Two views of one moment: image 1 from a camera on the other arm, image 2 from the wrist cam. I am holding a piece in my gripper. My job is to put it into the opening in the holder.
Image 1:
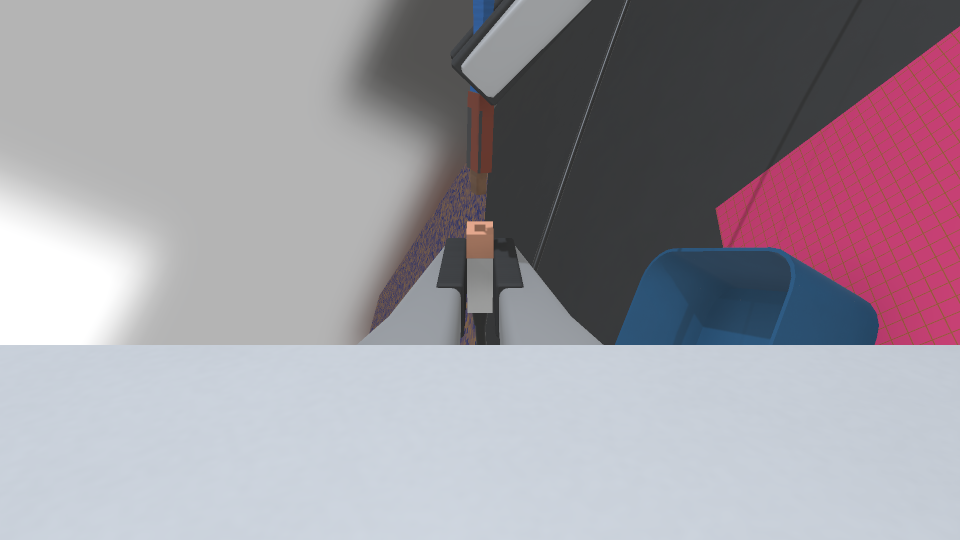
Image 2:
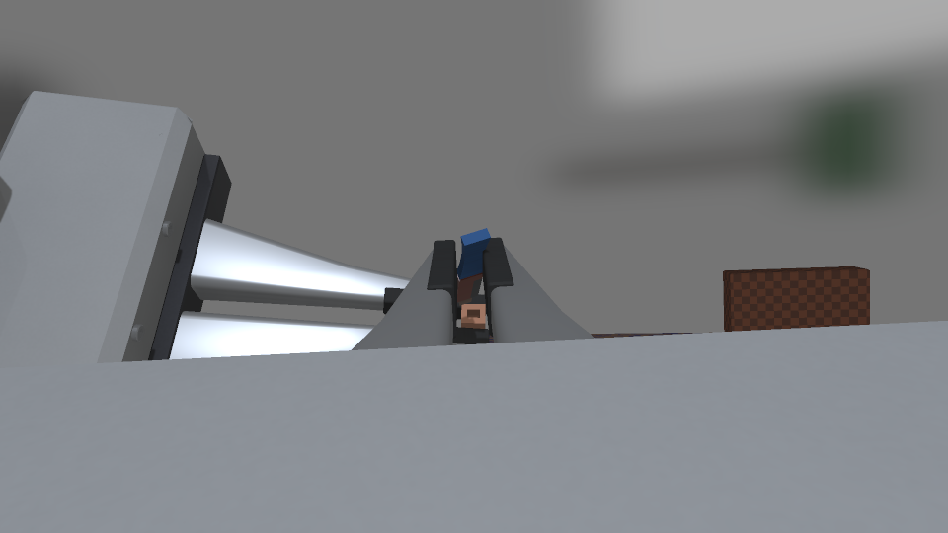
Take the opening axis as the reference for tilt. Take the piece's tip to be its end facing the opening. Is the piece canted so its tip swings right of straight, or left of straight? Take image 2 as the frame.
Left
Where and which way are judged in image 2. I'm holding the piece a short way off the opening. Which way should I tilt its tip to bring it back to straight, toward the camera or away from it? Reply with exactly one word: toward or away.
toward
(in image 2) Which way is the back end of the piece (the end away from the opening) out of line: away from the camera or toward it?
Toward it
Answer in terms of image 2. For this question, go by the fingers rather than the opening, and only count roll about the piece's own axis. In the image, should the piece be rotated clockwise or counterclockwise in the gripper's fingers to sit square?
clockwise
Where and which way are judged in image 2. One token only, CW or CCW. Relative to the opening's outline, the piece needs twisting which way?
CW
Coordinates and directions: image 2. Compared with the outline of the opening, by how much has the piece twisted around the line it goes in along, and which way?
Anticlockwise, 22°.
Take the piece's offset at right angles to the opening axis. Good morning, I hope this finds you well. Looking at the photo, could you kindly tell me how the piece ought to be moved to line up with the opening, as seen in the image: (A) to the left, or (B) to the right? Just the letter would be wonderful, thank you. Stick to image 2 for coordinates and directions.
B
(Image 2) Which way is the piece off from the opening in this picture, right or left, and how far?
Left, 3.1 mm
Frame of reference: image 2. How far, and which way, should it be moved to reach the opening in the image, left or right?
3.1 mm right
